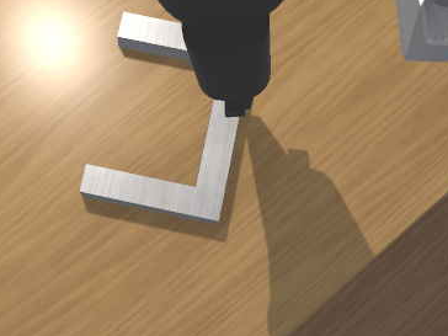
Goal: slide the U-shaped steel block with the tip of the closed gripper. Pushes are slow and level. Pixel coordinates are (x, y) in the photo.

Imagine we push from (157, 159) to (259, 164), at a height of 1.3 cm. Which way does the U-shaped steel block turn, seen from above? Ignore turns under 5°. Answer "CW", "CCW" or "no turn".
CCW
